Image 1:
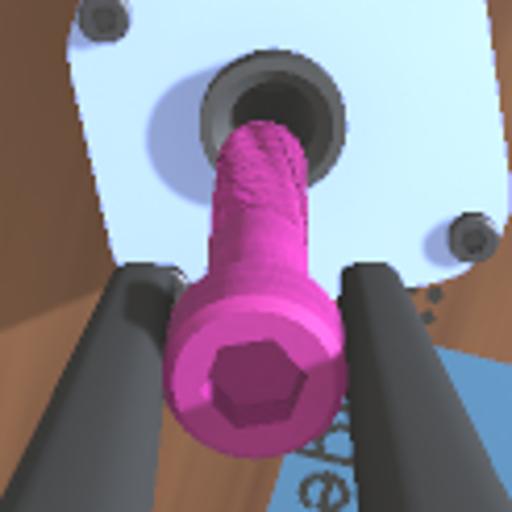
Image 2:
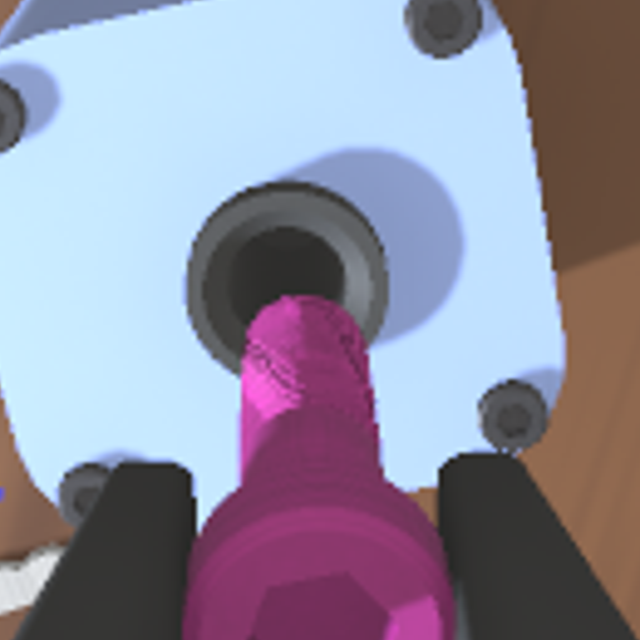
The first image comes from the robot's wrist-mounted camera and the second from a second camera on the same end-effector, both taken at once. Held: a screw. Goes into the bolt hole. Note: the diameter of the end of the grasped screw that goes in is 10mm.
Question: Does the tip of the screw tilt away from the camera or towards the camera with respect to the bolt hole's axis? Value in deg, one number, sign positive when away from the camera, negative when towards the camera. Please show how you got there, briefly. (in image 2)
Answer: If it were straight, the screw would be seen about 19° from end-on
It's seen about 18° from end-on
Its rear end leans 19 - 18 = 1° towards the camera, so its tip points away from the camera
Answer: 1
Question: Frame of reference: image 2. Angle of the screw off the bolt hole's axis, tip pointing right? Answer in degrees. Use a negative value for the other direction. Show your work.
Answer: Tip at (304, 353)
30 mm back along its center line: (312, 495)
If it were straight, that would be at (306, 504)
The difference has a component of 6.1 px right
At about 15.24 px/mm, that's 6.1 / 15.24 = 0.4 mm
Its rear end leans asin(0.4 / 30) = 1° that way, so its tip points left
Answer: -1
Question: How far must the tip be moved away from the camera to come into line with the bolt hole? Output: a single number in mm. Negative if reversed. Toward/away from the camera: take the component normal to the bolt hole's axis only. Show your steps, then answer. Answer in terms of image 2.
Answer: Image 2: tip at (304, 353), bolt hole at (286, 292)
Image 1: tip at (261, 161), bolt hole at (273, 128)
Let g be the gap along the axis, d the offset away from image 2's camera, and s the offset to the right in image 2
s ≈ 1.5 mm
In image 2 it looks 4.8 mm out along the axis: 0.3 g + 0.95 d - 0.01 s = 4.8
In image 1 it looks 3.6 mm out along the axis: 0.32 g - 0.95 d - 0.06 s = 3.6
Solving: g = 13.7 mm, d = 0.7 mm
Answer: -0.7
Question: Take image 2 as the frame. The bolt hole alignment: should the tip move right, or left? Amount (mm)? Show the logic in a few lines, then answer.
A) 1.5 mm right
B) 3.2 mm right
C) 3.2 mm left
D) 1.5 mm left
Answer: Tip at (304, 353), bolt hole at (286, 292)
Gap along the axis ≈ 13.7 mm
Pushed straight in, it lands at (304, 300)
Its miss has a component of 17.4 px right
Scale that way ≈ 11.75 px/mm
Offset = 17.4 / 11.75 = 1.5 mm
Answer: D
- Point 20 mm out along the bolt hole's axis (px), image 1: (274, 188)
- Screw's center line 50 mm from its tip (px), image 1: (254, 374)
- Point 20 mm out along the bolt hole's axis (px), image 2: (285, 372)
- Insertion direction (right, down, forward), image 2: [0.02, -0.42, 0.91]
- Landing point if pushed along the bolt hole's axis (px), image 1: (260, 122)
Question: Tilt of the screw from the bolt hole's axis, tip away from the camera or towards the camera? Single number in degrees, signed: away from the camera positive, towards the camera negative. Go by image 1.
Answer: -1
